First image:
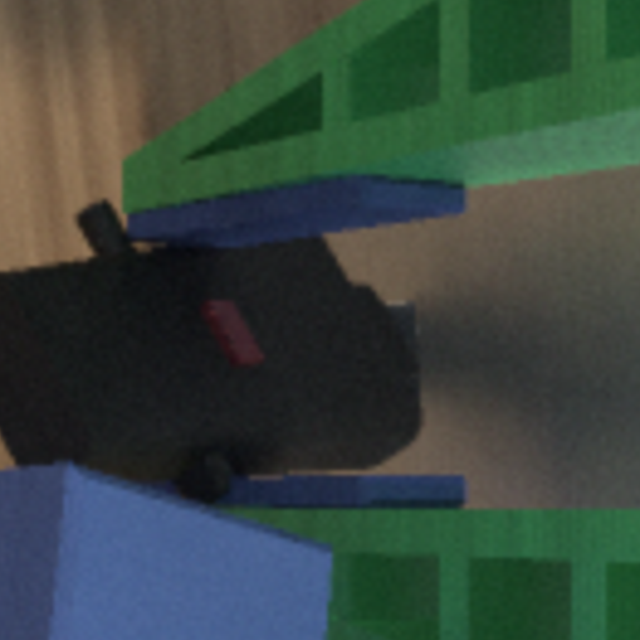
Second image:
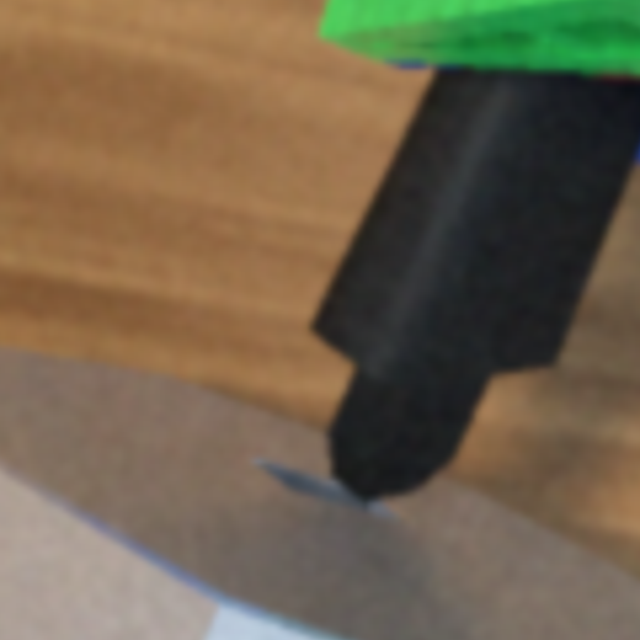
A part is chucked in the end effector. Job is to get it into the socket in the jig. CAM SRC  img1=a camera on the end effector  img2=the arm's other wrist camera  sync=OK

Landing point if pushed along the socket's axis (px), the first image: (397, 342)
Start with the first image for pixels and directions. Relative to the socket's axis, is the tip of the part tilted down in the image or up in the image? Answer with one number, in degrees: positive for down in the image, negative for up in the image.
-5
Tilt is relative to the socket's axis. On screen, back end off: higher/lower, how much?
Lower, 5°
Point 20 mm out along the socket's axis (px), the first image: (212, 352)
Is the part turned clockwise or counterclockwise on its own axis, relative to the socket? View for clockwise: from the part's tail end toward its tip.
Counterclockwise
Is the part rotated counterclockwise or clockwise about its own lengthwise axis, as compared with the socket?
Counterclockwise
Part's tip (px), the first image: (388, 341)
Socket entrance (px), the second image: (335, 491)
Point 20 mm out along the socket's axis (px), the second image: (471, 169)
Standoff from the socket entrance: 0.11 cm
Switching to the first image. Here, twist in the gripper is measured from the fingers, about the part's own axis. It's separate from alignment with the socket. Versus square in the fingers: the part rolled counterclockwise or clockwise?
Counterclockwise
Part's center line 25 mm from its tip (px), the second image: (545, 100)
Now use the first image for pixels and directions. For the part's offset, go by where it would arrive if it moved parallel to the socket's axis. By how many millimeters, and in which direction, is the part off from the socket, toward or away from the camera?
0.8 mm toward the camera
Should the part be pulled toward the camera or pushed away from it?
pushed
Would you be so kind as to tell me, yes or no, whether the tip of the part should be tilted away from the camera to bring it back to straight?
No
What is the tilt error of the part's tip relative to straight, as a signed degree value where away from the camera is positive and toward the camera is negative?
+12°
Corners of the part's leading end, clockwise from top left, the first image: (358, 322), (385, 304), (418, 360), (391, 378)
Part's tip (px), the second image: (374, 486)
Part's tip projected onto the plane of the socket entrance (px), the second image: (366, 504)
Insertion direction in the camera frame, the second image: [-0.39, 0.92, 0.06]
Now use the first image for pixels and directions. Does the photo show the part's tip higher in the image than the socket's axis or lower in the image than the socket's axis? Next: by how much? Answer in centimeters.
Higher, 0.17 cm
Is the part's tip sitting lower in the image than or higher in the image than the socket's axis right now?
Higher
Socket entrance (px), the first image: (388, 364)
